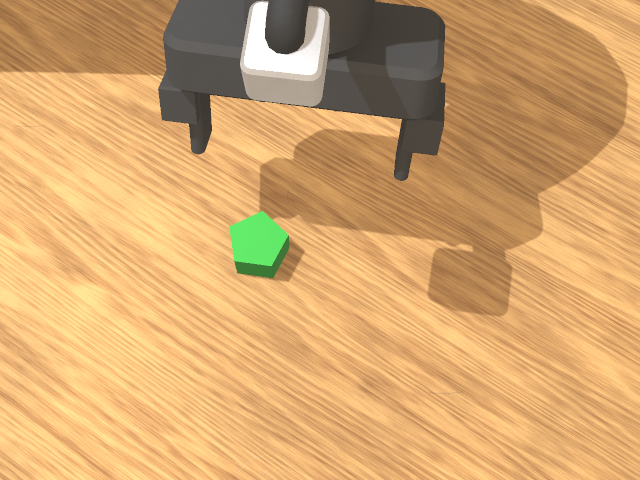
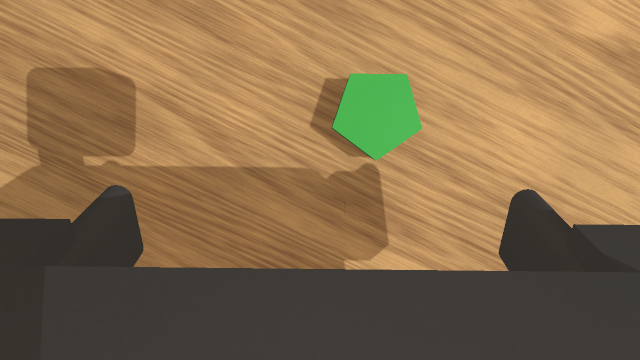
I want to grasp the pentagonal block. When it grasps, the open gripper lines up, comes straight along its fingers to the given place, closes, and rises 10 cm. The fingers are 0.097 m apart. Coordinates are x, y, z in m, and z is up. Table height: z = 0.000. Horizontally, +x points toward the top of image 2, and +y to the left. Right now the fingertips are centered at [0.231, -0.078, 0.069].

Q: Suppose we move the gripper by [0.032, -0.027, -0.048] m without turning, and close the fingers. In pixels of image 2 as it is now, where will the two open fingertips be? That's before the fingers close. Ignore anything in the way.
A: [264, 108] and [523, 110]

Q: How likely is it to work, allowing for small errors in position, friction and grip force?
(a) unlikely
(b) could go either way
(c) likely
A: b

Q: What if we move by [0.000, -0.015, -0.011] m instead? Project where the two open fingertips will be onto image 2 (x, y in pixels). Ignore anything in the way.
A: [206, 211] and [535, 215]

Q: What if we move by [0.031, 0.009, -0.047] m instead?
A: [166, 111] and [426, 113]

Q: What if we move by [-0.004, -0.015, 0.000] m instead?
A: [196, 234] and [556, 238]
